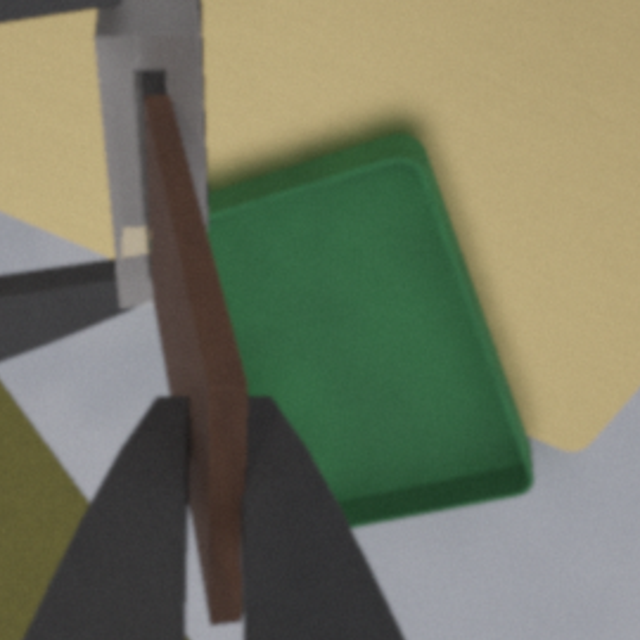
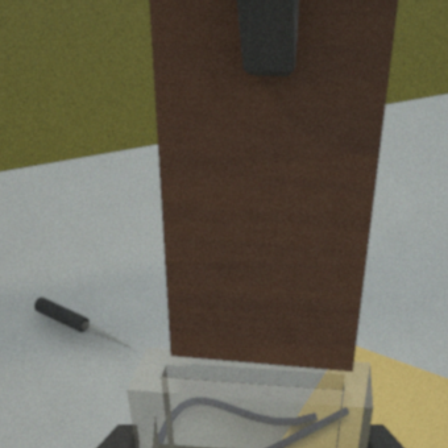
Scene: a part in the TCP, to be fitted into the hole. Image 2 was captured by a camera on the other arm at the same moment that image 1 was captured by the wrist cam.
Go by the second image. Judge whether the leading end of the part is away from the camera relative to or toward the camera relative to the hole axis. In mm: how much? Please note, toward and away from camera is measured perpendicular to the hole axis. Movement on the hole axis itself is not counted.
Away, 0.4 mm
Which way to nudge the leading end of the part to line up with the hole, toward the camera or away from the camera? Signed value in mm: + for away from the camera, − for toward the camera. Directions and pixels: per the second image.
-0.4
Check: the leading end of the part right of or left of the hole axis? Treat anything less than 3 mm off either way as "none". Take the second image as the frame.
none
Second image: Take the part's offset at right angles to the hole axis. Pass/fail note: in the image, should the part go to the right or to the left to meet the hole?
To the left
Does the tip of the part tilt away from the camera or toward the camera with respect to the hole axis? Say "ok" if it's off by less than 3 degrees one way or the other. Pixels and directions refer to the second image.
Toward
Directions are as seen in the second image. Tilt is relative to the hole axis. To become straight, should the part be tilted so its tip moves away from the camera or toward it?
It should be tilted so its tip moves away from the camera.
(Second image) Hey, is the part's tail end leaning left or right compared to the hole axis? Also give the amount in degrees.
Right, 1 degree
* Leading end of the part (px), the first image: [160, 203]
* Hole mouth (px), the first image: [157, 182]
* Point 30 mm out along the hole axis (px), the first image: [158, 256]
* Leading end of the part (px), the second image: [261, 359]
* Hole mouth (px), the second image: [252, 375]
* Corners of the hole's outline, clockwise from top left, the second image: [165, 363], [344, 375], [344, 389], [160, 375]
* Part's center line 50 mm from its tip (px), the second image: [267, 165]
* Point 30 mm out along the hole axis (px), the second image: [252, 275]
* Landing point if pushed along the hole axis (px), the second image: [261, 375]
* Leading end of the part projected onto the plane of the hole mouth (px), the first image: [160, 191]
